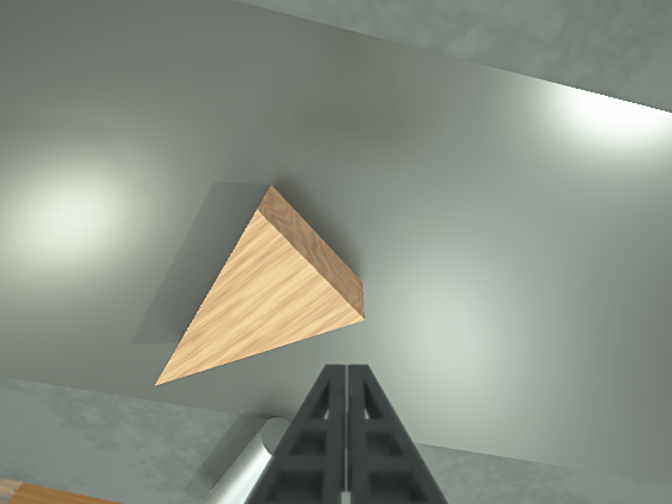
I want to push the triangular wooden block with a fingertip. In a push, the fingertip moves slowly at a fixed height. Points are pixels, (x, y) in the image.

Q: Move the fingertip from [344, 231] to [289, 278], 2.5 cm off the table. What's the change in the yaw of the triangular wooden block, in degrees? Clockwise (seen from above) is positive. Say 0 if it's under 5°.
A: 0
